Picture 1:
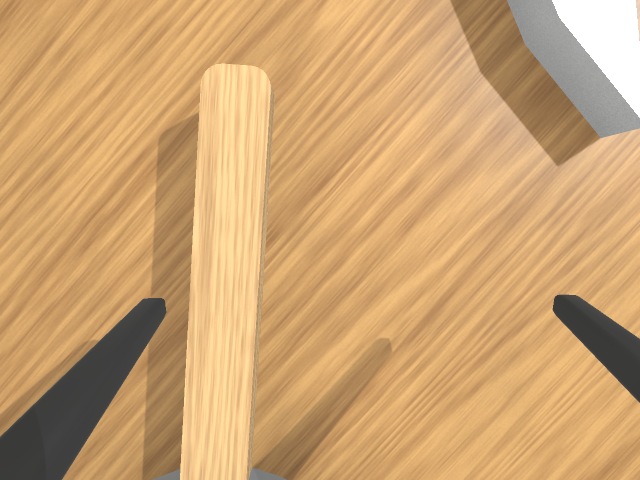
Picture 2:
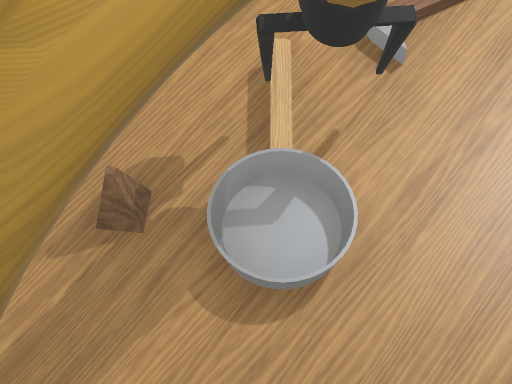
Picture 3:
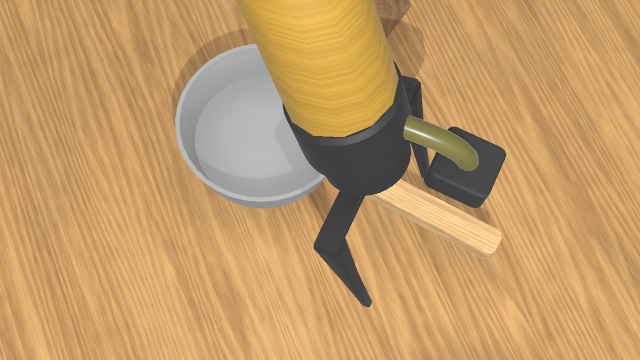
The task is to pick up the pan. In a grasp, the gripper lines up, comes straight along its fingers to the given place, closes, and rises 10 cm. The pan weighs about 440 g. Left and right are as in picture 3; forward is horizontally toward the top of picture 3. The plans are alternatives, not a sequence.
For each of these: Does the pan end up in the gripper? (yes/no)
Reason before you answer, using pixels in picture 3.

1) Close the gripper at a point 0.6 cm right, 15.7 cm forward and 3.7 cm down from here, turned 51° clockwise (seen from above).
Open fingertips: (334, 87) and (454, 60)
Their height above the table: 2.2 cm
Way in: a finger hits the pan at (328, 72).
Answer: no

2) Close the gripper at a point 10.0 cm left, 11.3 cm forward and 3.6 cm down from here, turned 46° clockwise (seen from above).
Open fingertips: (206, 139) and (328, 102)
Their height above the table: 2.3 cm
Way in: a finger hits the pan at (333, 90).
Answer: no
